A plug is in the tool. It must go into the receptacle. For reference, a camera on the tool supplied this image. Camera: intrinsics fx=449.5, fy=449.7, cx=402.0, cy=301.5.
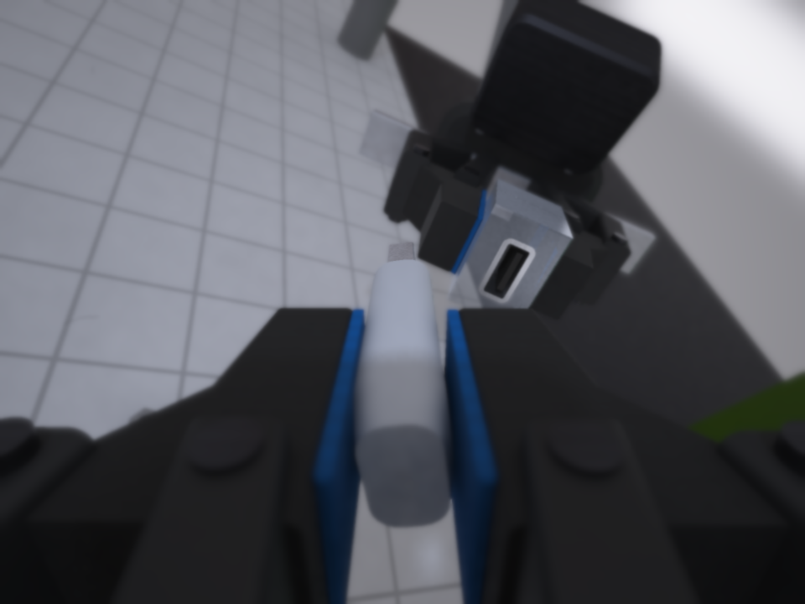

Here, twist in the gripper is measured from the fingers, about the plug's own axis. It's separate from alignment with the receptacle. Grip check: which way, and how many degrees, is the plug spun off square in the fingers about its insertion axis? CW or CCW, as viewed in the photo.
CCW 7.9°
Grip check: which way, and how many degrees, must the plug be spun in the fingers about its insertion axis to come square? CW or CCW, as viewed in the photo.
CW 7.9°
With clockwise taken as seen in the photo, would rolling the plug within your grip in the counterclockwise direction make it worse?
Yes
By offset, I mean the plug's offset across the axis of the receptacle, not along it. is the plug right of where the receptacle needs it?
no
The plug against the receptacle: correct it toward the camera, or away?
away
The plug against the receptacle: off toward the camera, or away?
toward the camera
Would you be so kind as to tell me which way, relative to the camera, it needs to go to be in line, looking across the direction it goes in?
Away from the camera
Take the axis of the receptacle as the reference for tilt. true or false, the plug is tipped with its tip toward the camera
false
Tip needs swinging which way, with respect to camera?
Toward the camera.
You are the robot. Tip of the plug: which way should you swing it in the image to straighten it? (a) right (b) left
a
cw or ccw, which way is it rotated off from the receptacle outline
ccw
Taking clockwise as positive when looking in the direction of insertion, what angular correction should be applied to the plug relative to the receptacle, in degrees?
29.4°
